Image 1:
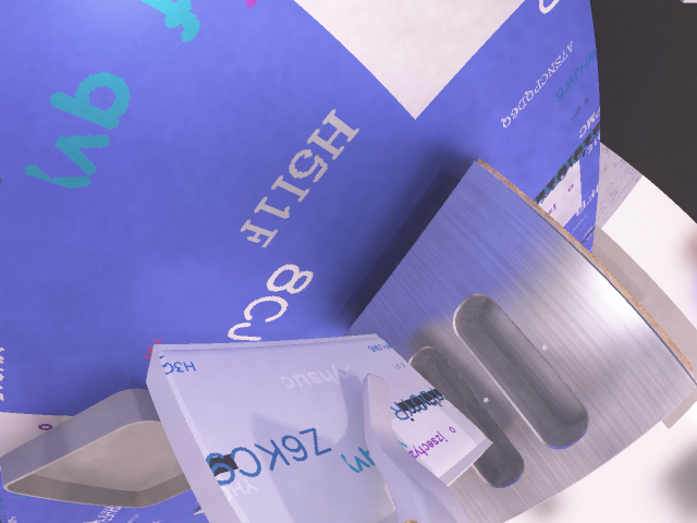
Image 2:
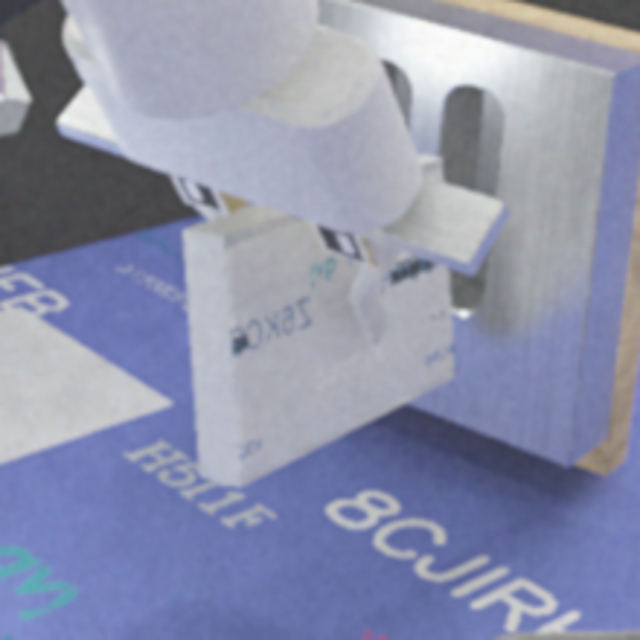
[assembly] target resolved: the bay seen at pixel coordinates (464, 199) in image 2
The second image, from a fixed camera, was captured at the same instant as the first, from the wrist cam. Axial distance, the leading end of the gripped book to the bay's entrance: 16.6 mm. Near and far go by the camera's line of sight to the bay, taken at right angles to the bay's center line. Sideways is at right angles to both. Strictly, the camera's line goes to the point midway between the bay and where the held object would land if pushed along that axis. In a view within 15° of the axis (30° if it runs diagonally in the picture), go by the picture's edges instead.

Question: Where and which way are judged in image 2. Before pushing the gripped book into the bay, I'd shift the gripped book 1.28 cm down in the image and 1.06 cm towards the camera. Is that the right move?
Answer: Not yet. That move goes the wrong way. Swing the gripped book's tail end 3° down in the image and 4° towards the camera, pivoting on its leading end. Twist it 11° clockwise, as seen from its tail end. Move the gripped book 1.28 cm up in the image and 1.06 cm towards the camera. Then push it straight in.
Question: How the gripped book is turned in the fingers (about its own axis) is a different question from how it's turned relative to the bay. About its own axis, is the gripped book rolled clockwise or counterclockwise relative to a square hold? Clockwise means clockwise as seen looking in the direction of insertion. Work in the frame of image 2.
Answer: Counterclockwise
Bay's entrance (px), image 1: (463, 418)
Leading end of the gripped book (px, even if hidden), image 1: (419, 397)
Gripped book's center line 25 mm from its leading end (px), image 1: (383, 412)
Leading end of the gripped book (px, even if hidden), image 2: (428, 266)
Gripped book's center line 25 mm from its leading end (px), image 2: (376, 289)
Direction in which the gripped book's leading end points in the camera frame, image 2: [0.61, -0.10, 0.79]
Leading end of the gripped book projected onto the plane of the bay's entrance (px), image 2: (458, 250)
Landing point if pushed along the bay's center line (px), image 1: (441, 388)
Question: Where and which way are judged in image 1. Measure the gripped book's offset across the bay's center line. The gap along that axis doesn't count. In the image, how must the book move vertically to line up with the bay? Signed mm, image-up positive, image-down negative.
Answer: -16.4 mm
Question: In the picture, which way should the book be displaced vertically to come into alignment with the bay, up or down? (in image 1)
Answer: Down
